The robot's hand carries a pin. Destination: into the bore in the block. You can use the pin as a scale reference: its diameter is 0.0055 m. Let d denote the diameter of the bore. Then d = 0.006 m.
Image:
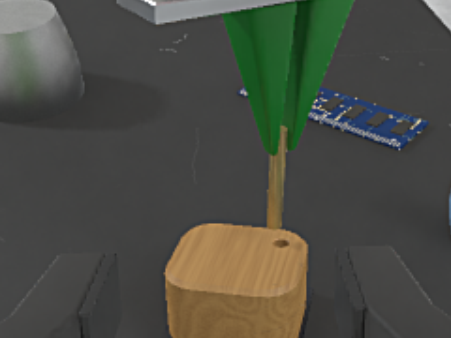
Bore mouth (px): [281, 242]
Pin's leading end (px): [273, 225]
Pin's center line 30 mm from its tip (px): [278, 152]
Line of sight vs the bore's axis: 58.9°
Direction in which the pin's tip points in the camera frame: [-0.05, 0.83, 0.56]
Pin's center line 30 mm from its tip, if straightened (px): [274, 151]
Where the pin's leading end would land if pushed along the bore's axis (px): [273, 240]
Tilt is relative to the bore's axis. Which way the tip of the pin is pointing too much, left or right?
It points too much to the left.
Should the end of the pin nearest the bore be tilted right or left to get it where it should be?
right
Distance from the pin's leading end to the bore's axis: 3.0 mm
